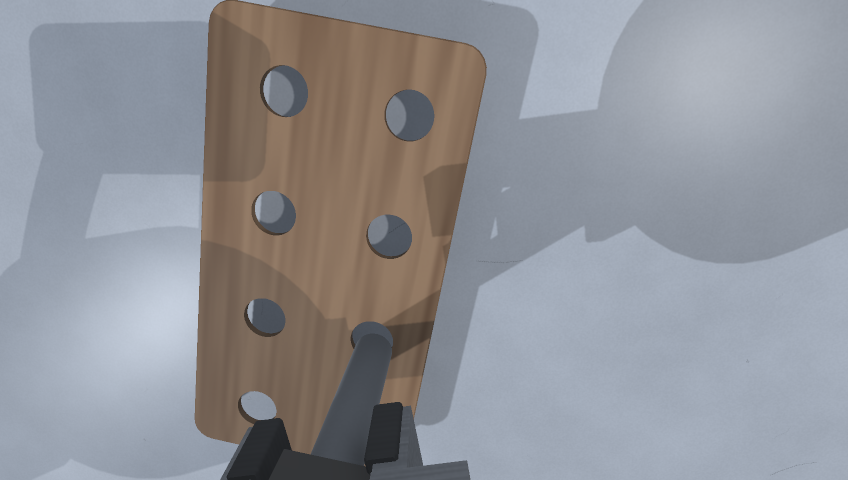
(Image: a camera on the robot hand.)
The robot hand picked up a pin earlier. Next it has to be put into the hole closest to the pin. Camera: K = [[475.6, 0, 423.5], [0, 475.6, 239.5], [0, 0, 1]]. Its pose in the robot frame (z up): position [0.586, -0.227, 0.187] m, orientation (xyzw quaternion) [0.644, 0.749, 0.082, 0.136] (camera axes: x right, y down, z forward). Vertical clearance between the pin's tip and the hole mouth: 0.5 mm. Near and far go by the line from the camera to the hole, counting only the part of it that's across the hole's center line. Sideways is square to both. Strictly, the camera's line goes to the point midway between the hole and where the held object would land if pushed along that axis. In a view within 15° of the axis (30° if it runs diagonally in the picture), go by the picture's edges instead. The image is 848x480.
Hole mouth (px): (371, 340)
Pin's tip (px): (373, 350)
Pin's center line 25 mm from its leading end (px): (358, 395)
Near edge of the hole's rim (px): (378, 322)
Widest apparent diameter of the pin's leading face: 37 px
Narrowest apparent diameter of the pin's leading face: 33 px
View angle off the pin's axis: 29°
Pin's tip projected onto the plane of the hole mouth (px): (373, 349)
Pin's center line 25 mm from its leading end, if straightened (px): (354, 399)

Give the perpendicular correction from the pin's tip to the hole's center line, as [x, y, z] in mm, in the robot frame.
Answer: [-3.0, -1.0, 0.0]

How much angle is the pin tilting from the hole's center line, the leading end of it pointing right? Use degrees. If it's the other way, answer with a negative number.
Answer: -1

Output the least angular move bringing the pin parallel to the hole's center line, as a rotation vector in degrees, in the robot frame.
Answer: [2, 3, 0]

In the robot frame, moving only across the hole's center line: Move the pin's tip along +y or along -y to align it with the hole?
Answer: -y

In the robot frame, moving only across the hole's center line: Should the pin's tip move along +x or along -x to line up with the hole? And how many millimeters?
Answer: 3.0 mm -x

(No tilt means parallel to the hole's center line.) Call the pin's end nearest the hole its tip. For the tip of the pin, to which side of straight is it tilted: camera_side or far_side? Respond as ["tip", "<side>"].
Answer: ["tip", "far_side"]

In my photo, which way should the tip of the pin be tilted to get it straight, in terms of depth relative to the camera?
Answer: Toward the camera

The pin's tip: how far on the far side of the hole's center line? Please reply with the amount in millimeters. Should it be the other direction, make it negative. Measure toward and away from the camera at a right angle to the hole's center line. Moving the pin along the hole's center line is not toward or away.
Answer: 2.7

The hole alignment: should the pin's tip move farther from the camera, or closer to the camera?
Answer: Closer
